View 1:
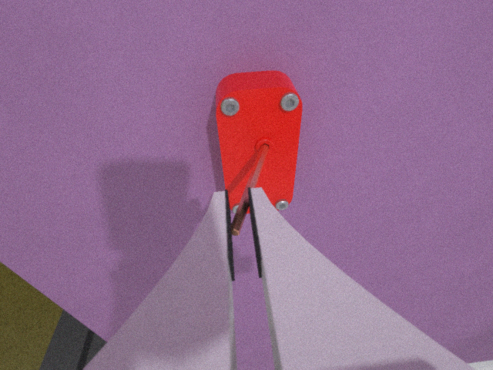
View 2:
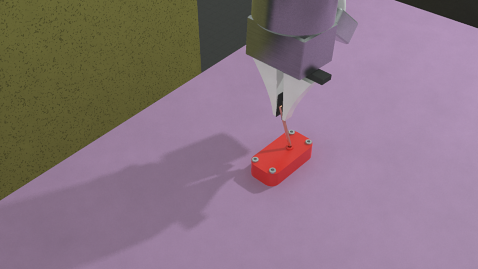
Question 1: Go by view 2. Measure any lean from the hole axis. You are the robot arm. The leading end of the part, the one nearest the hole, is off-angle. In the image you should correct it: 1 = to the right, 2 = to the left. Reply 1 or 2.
2
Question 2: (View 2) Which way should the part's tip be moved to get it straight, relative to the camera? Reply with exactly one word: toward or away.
away
